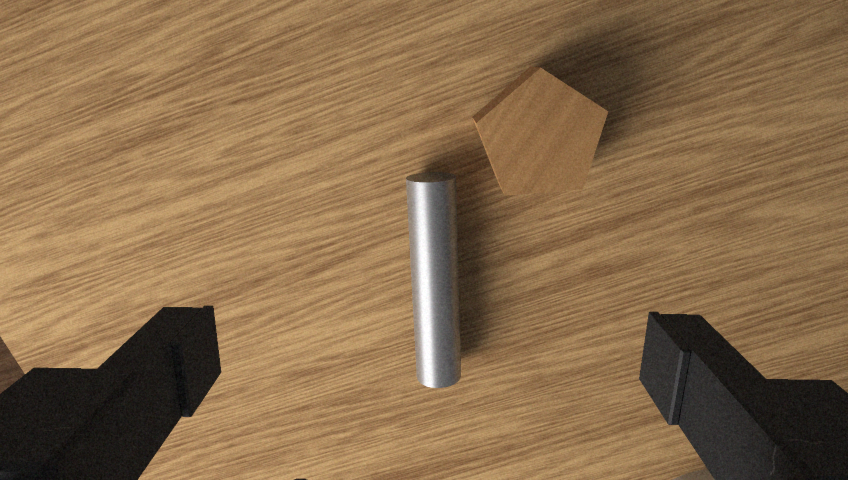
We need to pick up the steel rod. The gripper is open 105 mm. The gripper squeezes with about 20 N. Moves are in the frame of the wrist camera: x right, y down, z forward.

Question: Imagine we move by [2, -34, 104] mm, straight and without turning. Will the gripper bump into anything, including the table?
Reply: Yes

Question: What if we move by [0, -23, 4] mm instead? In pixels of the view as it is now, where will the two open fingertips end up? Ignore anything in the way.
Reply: [224, 247] and [638, 252]

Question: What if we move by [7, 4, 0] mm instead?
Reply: [246, 354] and [671, 361]

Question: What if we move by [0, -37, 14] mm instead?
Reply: [237, 196] and [622, 200]
